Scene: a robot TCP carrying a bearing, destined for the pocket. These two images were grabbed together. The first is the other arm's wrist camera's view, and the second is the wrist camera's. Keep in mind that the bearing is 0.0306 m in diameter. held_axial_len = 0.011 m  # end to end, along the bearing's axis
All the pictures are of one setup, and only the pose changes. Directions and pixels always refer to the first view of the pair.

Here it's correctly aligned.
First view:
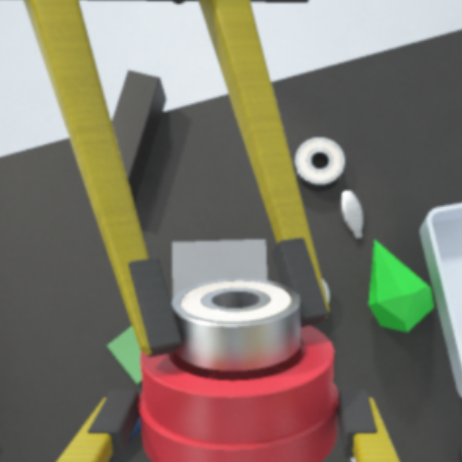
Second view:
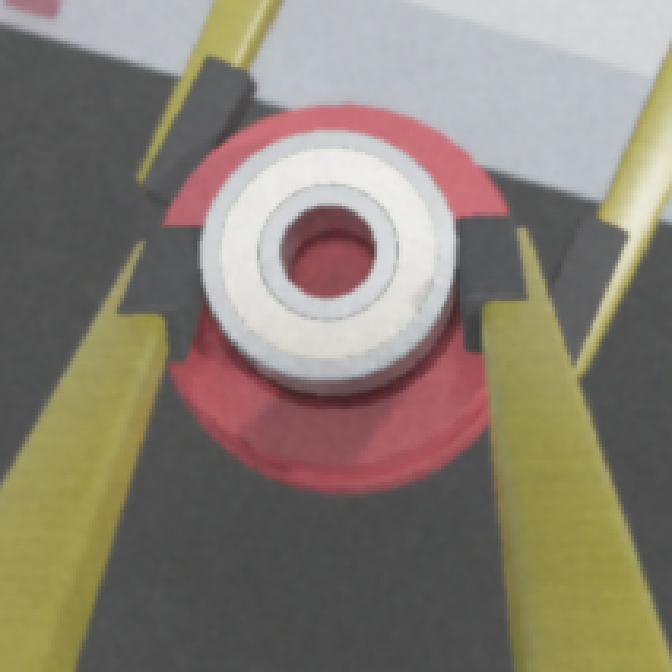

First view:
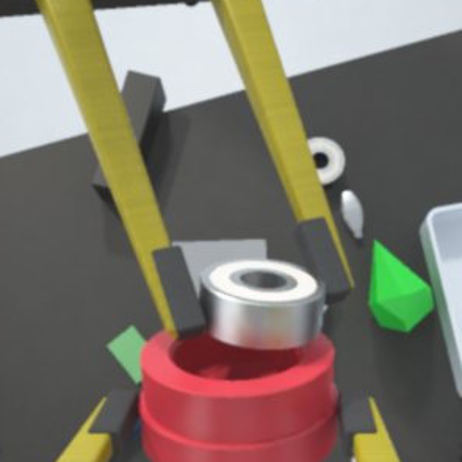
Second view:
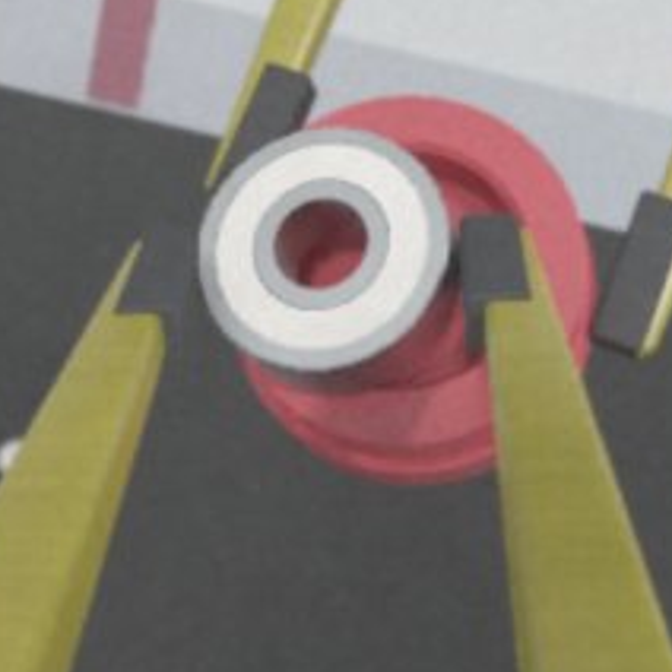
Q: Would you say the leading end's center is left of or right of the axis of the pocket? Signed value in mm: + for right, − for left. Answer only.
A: 5.7
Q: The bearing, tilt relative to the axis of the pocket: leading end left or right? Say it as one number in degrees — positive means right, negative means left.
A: -6
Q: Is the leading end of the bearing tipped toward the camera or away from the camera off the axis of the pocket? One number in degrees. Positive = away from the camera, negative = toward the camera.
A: 2
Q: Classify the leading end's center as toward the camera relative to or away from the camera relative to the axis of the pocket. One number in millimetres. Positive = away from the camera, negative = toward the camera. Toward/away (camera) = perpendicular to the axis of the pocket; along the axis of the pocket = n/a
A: 5.1
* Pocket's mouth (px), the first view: (237,348)
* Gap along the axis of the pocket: 4.9 mm

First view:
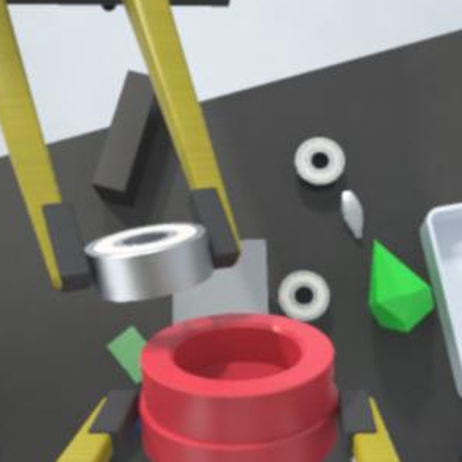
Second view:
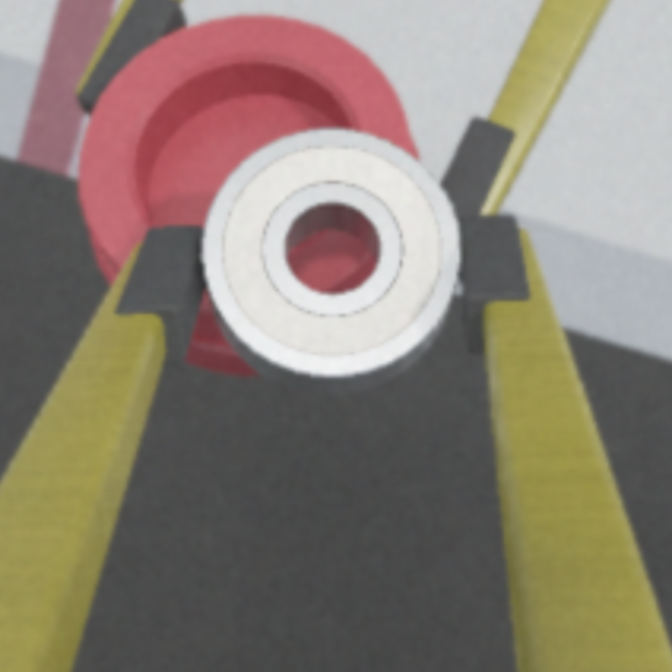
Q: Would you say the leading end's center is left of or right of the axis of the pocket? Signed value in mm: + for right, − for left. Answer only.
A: -19.5
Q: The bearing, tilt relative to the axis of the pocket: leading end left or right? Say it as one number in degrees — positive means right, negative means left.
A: 7
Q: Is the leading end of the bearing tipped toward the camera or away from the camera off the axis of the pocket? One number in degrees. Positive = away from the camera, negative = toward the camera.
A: -4
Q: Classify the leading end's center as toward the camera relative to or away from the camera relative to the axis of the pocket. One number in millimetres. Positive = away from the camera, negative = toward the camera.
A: 18.1
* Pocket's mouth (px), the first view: (237,348)
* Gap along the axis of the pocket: 12.2 mm

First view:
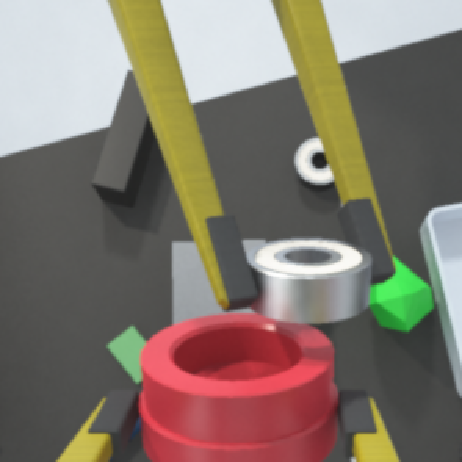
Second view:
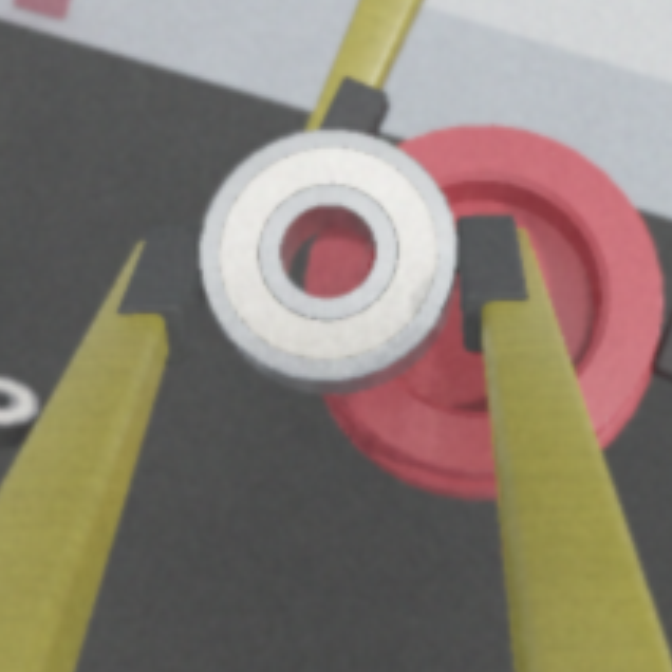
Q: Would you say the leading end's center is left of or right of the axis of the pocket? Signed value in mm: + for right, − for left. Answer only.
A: 17.3
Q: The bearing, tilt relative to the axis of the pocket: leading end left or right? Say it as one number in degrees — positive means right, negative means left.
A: 0
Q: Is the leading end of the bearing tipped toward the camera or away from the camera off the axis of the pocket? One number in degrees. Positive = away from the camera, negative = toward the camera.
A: 0
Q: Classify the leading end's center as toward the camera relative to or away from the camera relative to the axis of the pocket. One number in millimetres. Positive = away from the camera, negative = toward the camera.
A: 7.3
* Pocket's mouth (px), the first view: (237,348)
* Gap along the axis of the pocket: 10.0 mm

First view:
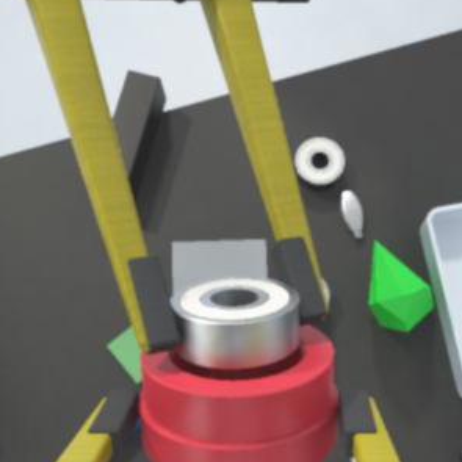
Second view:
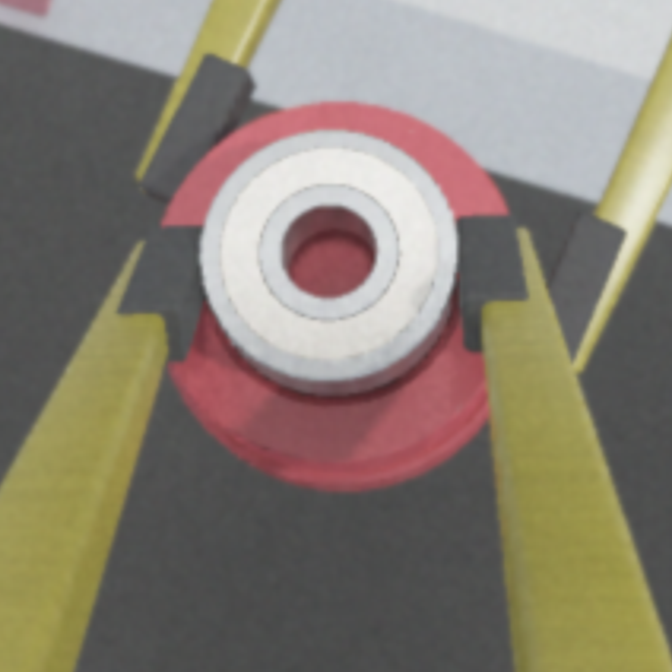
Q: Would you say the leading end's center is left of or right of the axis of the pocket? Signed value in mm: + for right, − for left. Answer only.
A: -0.1
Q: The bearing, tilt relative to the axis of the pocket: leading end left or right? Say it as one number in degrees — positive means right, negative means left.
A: 1
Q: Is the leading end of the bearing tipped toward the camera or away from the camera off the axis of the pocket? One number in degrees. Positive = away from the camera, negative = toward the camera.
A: 0
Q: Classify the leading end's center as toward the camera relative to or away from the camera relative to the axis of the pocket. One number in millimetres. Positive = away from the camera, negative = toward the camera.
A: 0.4
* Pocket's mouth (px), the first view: (237,348)
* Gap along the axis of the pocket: 2.1 mm
